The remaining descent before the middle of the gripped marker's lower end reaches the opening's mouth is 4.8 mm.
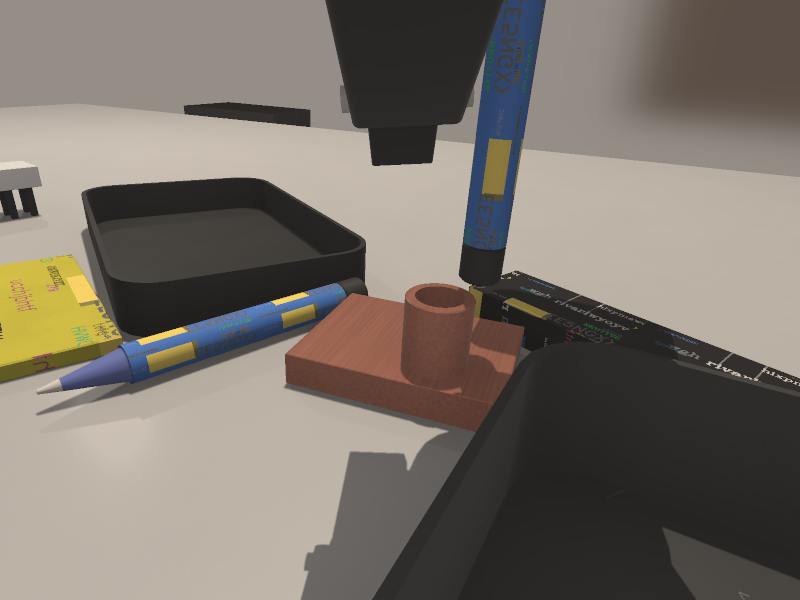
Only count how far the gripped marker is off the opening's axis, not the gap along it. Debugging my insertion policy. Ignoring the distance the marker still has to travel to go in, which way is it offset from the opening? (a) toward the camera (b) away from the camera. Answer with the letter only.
b
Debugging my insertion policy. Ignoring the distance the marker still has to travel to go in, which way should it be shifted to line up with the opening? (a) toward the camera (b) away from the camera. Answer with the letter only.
a
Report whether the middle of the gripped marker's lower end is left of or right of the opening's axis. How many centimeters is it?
right, 1.27 cm
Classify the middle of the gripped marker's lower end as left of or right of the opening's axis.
right
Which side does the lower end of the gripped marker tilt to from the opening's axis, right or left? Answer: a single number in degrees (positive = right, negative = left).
-0.6
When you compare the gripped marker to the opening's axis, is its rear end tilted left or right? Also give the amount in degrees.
right, 0.6°
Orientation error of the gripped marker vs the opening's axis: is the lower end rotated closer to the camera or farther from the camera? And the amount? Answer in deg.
farther, 0.2°
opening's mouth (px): (440, 296)
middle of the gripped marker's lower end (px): (479, 279)
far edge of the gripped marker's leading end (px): (479, 272)
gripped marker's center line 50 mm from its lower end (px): (500, 131)
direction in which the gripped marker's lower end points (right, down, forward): [-0.07, 0.90, 0.42]
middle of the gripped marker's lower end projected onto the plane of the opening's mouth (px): (477, 291)
